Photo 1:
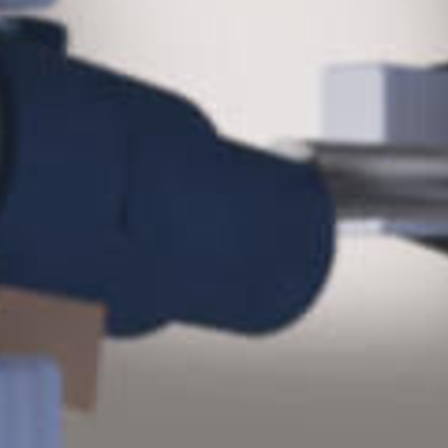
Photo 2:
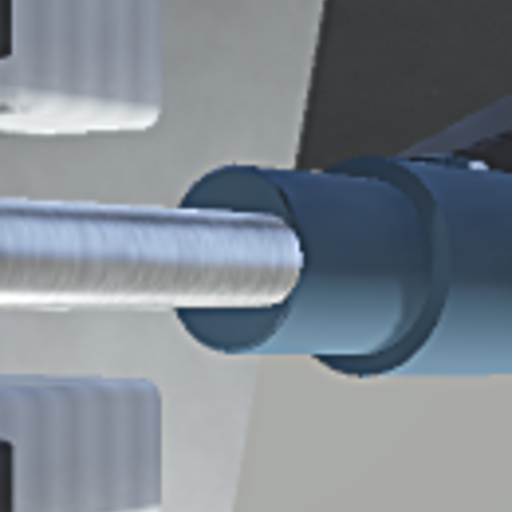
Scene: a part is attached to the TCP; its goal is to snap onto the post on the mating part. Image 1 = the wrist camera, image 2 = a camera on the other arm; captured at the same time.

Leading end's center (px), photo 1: (262, 245)
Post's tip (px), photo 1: (285, 179)
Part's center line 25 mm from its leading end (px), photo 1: (17, 182)
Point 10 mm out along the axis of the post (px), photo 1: (202, 177)
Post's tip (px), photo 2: (261, 259)
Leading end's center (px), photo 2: (228, 258)
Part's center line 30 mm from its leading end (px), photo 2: (484, 273)
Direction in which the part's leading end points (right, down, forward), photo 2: [-0.69, -0.03, -0.72]
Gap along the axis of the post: 3.1 mm
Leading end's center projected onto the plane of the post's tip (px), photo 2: (202, 258)
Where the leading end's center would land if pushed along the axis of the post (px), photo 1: (286, 244)
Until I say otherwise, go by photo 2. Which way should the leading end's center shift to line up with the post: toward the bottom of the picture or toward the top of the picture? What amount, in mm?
0.0 mm
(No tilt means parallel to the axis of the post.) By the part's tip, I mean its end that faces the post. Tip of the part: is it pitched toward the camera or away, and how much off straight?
Away, 10°
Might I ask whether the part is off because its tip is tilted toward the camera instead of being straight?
No
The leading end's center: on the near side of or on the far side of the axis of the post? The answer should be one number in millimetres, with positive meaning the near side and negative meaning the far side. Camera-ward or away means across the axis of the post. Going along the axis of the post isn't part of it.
-4.7
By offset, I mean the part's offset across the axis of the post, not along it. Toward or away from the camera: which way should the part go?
Toward the camera
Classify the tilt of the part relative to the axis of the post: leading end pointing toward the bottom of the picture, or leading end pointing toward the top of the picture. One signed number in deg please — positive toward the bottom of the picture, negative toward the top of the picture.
-1
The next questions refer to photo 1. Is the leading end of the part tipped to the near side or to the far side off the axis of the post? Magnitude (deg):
Near side, 2 degrees
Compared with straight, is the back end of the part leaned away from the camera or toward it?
Away from the camera
